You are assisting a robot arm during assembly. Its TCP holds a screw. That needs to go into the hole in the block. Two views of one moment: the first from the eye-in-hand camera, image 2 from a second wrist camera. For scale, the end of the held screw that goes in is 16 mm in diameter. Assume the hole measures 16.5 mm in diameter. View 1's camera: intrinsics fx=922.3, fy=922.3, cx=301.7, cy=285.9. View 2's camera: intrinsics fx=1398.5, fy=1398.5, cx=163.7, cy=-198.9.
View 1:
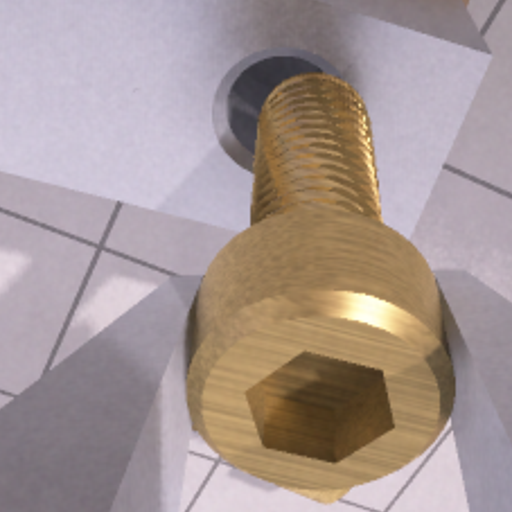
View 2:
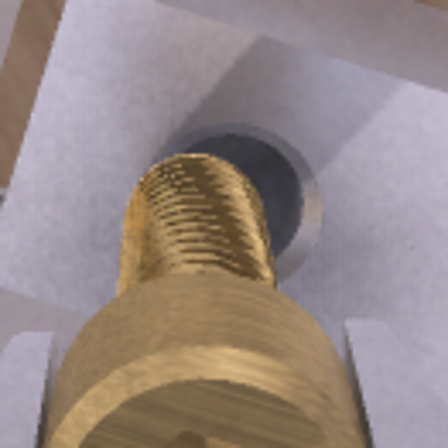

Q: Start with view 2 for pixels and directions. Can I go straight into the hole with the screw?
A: Not yet. Swing the screw's back end 2.0 degrees left, pivoting on its tip. Shift the screw 4.3 mm right. Then push it straight in.
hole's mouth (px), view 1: (283, 116)
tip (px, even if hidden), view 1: (314, 122)
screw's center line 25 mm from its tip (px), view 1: (316, 216)
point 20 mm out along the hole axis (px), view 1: (286, 183)
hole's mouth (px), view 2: (232, 209)
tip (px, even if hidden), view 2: (194, 218)
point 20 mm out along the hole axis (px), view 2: (233, 288)
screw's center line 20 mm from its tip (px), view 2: (197, 295)
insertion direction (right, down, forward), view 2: [0.04, -0.10, 0.99]
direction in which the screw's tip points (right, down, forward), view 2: [0.01, -0.08, 1.00]
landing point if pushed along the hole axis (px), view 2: (194, 210)
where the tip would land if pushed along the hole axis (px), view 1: (313, 115)

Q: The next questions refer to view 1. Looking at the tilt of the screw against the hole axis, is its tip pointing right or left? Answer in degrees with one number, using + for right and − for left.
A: +2.1

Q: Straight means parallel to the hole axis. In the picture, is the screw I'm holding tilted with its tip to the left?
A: No
